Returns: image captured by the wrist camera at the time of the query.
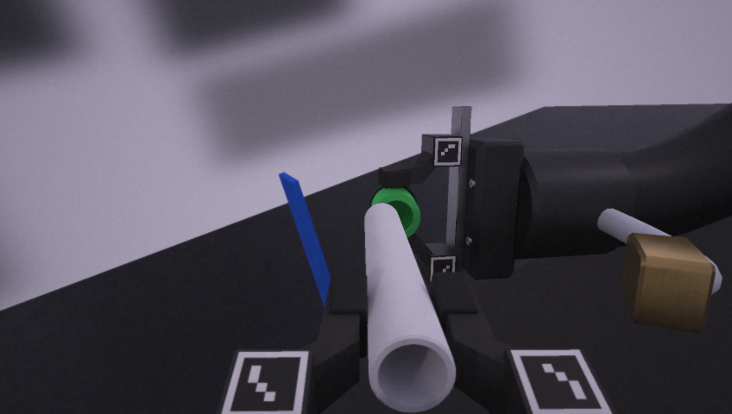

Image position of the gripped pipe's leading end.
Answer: (381, 219)
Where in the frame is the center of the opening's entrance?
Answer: (396, 217)
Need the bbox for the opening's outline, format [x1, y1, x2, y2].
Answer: [380, 201, 412, 233]
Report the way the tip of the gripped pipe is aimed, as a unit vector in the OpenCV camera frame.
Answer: [-0.01, -0.20, 0.98]
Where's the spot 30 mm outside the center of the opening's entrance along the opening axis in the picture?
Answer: (401, 233)
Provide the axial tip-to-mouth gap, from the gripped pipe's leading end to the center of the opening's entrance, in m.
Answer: 0.0111 m
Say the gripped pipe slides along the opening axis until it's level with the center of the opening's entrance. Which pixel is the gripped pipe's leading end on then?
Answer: (380, 214)
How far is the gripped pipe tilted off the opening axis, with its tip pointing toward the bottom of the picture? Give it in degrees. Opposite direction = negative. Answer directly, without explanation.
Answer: 1
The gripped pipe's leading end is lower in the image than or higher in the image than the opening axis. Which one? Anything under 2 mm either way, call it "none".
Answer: none
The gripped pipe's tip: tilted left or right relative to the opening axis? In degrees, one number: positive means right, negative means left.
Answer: 0
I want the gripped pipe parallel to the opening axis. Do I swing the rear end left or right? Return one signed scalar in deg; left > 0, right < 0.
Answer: 0
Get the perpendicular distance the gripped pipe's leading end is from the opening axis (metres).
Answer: 0.0088 m
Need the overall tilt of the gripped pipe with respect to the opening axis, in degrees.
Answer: 1°
